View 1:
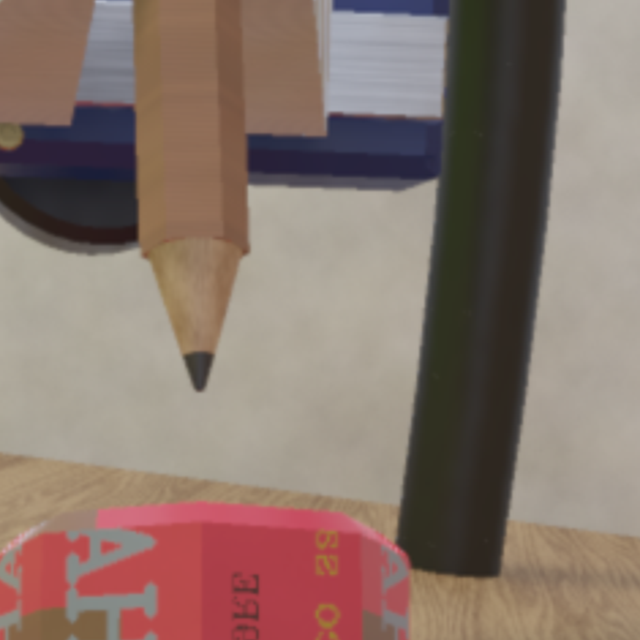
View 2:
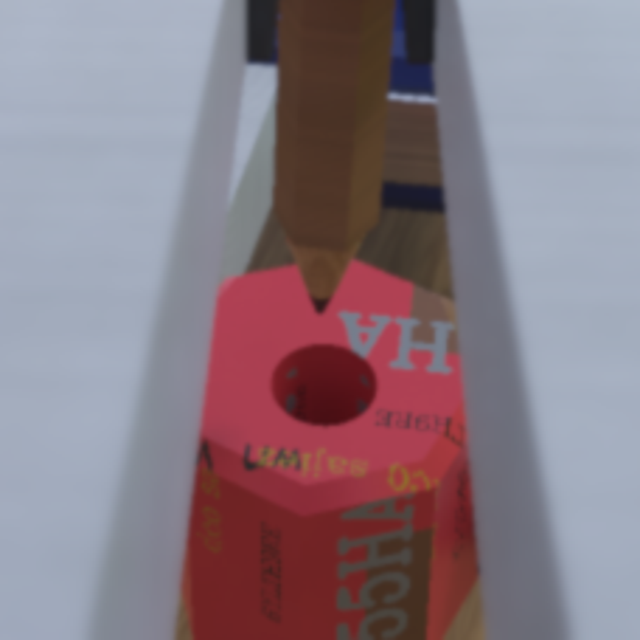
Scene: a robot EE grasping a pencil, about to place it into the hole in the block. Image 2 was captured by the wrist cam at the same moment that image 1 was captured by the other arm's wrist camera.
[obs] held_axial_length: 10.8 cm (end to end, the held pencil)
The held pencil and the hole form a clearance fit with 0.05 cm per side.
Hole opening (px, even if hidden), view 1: x=198, y=541
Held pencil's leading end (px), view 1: x=199, y=390
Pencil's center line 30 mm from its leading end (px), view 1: x=189, y=83
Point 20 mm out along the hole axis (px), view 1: x=198, y=325
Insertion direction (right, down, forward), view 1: [0.00, 1.00, -0.09]
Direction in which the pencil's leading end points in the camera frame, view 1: [0.03, 0.99, -0.11]
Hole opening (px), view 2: x=324, y=384
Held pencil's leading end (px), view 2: x=319, y=310
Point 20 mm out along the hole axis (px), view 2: x=325, y=247
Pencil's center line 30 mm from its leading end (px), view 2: x=332, y=82
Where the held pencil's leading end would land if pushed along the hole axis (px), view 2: x=318, y=411
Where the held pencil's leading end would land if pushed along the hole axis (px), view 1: x=199, y=548
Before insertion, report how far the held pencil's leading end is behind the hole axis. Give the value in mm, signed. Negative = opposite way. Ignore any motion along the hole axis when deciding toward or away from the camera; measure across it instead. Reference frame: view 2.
-3.8
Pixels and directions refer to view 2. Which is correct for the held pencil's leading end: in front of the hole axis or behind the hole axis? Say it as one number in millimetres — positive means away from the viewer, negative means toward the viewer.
-3.8
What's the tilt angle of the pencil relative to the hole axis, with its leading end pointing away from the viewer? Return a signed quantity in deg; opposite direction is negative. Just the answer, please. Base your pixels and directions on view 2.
1
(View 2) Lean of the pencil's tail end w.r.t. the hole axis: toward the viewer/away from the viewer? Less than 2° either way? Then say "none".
none
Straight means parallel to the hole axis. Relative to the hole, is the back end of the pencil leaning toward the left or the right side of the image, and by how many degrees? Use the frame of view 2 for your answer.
Toward the right side, 2 degrees
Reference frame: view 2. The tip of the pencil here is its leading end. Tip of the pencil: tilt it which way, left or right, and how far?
2° to the right
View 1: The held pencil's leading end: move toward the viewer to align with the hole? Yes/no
Yes
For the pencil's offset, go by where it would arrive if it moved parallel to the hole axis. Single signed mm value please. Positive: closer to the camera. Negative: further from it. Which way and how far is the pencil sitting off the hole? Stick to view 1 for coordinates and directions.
-3.8
